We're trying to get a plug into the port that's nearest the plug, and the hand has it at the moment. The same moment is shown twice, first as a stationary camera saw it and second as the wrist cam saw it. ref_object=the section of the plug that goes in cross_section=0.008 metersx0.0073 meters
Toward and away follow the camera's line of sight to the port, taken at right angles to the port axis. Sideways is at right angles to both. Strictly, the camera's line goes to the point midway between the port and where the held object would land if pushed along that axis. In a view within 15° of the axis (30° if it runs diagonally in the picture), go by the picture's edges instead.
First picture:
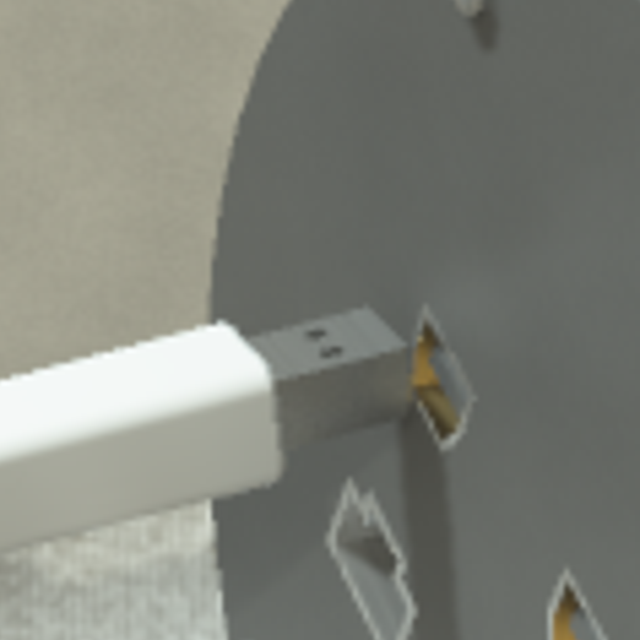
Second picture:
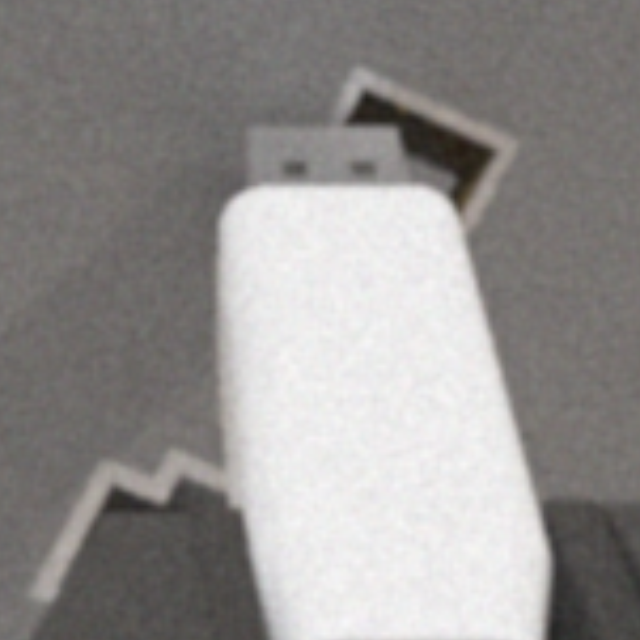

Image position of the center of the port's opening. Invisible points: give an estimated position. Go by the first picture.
x=438, y=385
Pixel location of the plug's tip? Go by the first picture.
x=392, y=364
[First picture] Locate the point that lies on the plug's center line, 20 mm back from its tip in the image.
x=163, y=424
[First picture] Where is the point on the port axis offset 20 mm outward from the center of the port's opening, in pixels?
x=209, y=432
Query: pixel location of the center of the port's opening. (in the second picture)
x=397, y=179
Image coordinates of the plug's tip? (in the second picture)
x=318, y=188
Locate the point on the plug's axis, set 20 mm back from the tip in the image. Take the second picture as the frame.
x=347, y=358
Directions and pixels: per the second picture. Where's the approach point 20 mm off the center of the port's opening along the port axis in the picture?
x=455, y=314
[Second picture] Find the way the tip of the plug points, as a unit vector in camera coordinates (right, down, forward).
[0.01, -0.47, 0.88]
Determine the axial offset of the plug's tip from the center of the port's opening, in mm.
1.8
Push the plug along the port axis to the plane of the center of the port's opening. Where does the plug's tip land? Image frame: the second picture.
x=315, y=177
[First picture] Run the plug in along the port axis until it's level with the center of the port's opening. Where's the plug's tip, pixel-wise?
x=412, y=360
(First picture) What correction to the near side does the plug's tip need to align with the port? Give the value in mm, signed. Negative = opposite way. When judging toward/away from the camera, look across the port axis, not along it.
+3.9
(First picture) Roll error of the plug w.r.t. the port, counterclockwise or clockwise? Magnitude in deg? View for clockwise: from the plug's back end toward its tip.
26 deg counterclockwise
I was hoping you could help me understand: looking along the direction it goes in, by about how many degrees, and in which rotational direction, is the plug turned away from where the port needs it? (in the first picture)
26° counterclockwise
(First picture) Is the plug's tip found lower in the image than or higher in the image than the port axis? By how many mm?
2.4 mm higher
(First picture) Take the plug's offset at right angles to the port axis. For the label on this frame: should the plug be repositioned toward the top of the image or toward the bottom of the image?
Bottom
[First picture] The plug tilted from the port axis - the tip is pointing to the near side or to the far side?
near side
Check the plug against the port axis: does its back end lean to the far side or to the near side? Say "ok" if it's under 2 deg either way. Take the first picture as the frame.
far side
